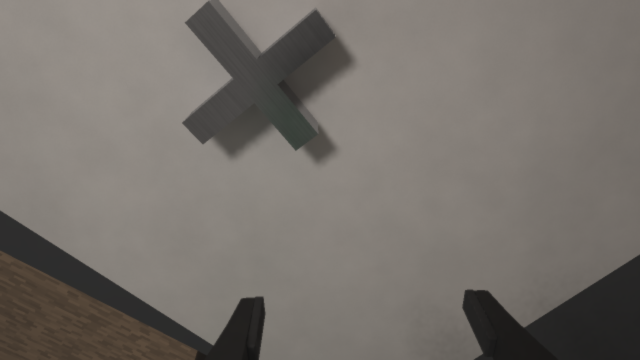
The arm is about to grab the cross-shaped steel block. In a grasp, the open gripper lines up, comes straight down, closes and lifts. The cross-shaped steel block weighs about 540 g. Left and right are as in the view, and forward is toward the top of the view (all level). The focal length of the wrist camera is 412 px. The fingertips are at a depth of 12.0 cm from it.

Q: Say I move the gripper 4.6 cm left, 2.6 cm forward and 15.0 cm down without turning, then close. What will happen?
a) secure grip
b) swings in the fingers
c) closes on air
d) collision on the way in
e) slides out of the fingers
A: d

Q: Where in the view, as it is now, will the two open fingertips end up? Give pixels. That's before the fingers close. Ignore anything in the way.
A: (210, 93) and (308, 90)

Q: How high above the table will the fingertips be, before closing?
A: 1.2 cm
